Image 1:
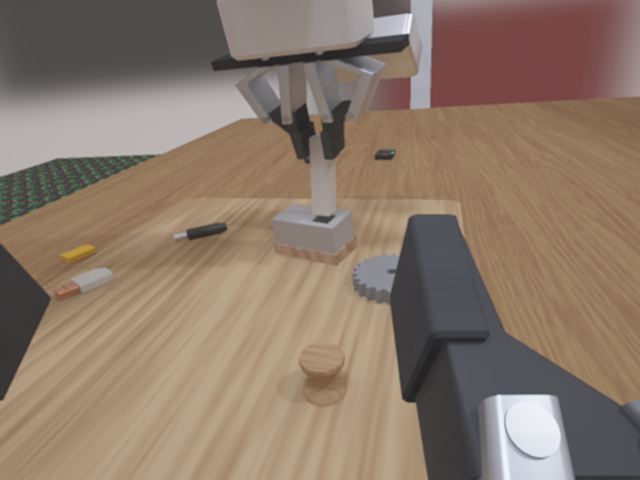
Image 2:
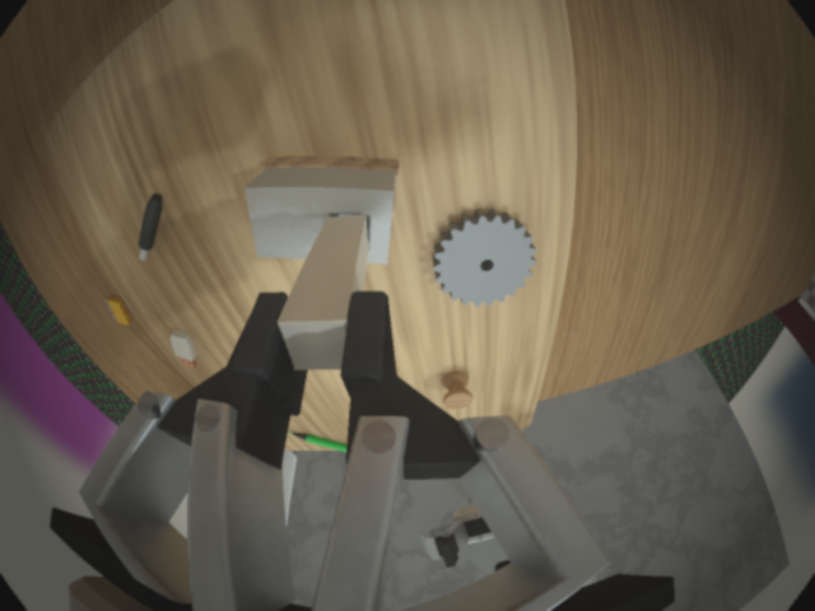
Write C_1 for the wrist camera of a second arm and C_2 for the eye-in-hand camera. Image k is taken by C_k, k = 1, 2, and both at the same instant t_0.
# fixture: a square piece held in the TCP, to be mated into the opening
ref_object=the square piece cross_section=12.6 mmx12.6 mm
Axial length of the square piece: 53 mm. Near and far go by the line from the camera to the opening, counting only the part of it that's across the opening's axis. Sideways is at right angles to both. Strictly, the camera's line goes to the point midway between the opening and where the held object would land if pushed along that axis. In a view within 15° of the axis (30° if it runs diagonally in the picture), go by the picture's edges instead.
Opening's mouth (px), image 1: (323, 218)
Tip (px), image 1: (324, 212)
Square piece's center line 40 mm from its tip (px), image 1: (322, 155)
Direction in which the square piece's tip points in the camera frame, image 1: [0.03, 0.93, 0.37]
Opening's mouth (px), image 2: (349, 232)
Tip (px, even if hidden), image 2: (348, 233)
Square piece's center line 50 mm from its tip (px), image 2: (319, 338)
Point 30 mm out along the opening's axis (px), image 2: (334, 289)
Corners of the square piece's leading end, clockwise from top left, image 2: (328, 218), (364, 215), (367, 248), (333, 250)
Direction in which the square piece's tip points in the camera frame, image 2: [-0.05, -0.60, 0.80]
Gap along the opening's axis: 3.4 mm
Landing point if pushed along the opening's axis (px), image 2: (349, 228)
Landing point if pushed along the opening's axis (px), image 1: (324, 217)

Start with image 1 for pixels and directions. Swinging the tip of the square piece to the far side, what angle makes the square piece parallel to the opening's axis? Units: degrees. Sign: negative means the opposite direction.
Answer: 5

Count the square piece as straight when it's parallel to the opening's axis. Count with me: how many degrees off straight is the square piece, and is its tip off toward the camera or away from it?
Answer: 5 degrees, toward the camera.

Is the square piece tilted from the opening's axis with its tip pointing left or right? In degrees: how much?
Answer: Left, 5°

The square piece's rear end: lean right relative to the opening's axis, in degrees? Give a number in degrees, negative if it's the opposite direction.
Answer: 5

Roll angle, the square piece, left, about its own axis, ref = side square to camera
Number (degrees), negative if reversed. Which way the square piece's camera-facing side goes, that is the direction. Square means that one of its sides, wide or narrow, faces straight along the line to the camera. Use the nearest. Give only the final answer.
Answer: 24

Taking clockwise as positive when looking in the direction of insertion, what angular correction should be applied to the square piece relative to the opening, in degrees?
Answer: 6°

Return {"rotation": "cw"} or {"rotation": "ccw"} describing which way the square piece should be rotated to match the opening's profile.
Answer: {"rotation": "cw"}

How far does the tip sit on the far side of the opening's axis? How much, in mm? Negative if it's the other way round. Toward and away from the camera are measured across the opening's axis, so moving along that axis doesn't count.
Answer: 1.3

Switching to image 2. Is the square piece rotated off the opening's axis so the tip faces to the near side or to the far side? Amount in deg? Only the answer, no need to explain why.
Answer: Far side, 7°

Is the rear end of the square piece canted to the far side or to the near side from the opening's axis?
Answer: Near side
